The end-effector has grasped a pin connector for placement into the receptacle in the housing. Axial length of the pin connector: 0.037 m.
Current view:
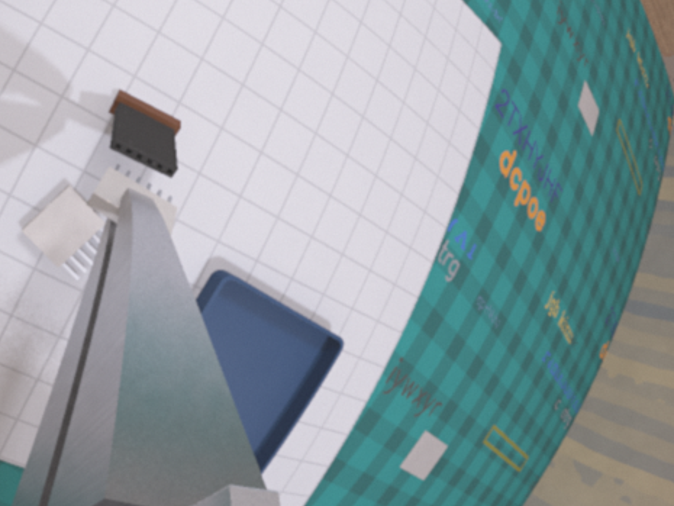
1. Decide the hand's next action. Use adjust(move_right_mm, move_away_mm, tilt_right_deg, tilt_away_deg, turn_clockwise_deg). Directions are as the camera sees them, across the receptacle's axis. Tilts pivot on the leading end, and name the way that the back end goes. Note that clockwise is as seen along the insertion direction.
adjust(-0.3, -4.3, 8, 10, 0)
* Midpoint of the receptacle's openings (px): [144, 159]
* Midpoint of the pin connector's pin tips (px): [144, 181]
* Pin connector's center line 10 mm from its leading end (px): [140, 191]
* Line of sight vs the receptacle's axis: 31 degrees
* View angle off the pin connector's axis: 24 degrees
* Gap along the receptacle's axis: 10.9 mm
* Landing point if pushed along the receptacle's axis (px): [144, 167]
